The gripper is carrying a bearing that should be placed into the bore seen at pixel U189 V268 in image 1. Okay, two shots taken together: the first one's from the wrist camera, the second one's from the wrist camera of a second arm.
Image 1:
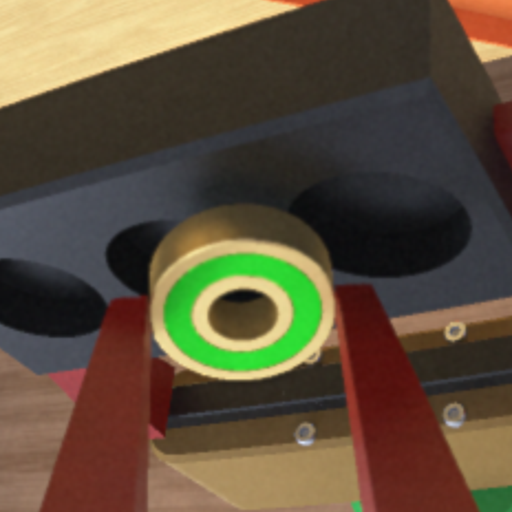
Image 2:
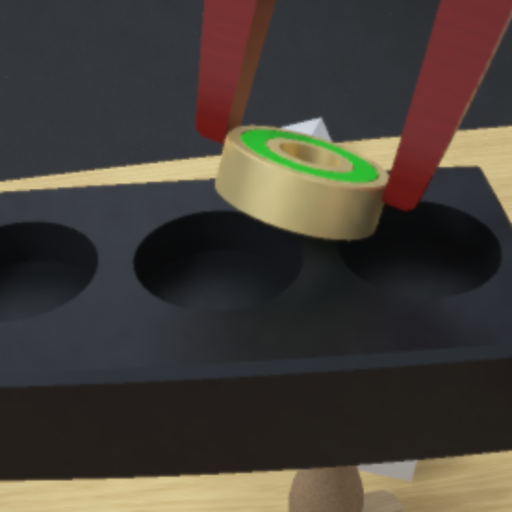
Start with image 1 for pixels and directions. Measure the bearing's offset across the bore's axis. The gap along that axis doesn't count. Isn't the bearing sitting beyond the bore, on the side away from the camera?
No

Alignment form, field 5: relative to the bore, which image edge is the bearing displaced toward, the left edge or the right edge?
Right edge

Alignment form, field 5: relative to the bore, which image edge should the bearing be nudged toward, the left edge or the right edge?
Left edge

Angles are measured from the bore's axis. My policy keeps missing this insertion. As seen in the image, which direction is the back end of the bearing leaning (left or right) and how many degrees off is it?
Right, 7 degrees

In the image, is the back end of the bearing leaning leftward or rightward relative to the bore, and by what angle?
Rightward, 7°

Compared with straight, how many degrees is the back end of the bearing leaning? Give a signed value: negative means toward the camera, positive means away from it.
-20°

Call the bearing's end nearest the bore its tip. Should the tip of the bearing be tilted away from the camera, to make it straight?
No
